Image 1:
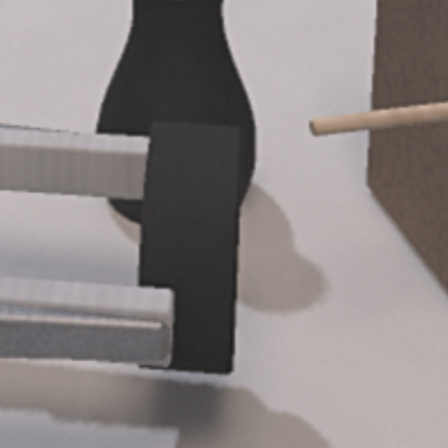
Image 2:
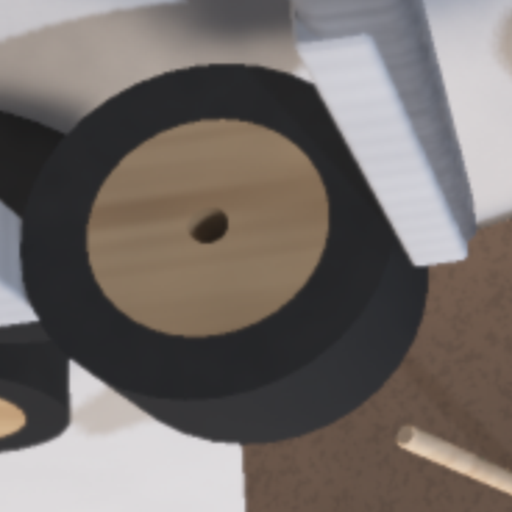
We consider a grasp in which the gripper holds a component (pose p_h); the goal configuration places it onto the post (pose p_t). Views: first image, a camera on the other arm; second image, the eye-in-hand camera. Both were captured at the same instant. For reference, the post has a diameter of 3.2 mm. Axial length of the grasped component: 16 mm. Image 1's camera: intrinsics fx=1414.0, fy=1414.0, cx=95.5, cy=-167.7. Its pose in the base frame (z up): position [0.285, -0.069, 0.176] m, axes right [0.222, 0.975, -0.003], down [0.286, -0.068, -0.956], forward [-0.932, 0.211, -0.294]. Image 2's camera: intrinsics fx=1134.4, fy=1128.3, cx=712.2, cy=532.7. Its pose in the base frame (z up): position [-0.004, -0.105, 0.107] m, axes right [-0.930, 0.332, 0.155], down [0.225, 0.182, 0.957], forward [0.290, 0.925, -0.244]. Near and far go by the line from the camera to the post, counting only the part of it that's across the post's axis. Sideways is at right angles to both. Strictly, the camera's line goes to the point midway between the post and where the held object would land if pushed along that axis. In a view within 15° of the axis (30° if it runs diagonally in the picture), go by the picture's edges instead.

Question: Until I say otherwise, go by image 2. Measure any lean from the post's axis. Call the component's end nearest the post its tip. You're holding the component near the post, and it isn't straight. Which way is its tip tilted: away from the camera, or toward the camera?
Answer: away
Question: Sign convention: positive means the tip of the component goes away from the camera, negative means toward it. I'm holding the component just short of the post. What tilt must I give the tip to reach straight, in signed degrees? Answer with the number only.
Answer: -16.0
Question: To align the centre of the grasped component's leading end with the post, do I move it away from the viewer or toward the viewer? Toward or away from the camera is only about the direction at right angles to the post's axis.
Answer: toward
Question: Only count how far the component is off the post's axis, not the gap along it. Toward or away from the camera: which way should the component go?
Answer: Toward the camera
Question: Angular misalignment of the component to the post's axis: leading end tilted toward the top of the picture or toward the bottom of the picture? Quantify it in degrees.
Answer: 11.5 degrees down
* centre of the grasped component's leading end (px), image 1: (238, 248)
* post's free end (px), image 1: (311, 127)
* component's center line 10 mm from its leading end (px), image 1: (181, 244)
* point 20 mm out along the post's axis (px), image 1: (203, 140)
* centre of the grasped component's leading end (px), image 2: (263, 289)
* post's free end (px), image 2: (404, 435)
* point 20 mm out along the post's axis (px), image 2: (303, 390)
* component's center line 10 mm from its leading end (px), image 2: (230, 250)
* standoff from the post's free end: 15.8 mm
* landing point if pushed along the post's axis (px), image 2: (343, 333)
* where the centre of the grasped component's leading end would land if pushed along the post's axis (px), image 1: (324, 237)
